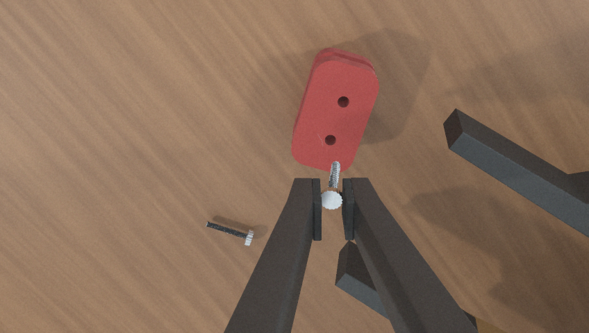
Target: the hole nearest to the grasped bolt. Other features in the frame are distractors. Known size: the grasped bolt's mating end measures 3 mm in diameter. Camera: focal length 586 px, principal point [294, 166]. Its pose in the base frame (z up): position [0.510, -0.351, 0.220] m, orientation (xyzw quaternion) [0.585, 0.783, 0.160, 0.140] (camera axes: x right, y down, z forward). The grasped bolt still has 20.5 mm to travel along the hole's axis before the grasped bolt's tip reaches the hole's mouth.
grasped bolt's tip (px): [336, 164]
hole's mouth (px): [330, 140]
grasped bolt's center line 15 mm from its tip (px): [332, 190]
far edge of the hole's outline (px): [330, 145]
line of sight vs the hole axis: 22°
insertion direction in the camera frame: [0.03, -0.42, 0.91]
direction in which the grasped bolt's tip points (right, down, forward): [0.14, -0.54, 0.83]
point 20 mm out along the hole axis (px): [331, 162]
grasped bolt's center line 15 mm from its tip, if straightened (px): [337, 184]
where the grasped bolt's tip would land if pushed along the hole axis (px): [334, 141]

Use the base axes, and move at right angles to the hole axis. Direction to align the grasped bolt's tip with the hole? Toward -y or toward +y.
-y

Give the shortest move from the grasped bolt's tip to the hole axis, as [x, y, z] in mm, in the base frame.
[-0.2, -1.6, 0.0]

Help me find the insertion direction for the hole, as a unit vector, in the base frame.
[0.00, 0.00, -1.00]

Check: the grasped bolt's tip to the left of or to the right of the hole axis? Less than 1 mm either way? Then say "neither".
right

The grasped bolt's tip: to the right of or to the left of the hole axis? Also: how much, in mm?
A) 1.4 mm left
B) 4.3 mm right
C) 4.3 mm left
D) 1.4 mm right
D

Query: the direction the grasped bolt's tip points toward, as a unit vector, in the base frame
[-0.17, 0.06, -0.98]

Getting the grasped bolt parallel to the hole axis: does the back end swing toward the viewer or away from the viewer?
toward

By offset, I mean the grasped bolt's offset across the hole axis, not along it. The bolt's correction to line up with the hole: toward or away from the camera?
Toward

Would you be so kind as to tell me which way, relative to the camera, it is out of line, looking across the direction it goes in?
Away from the camera
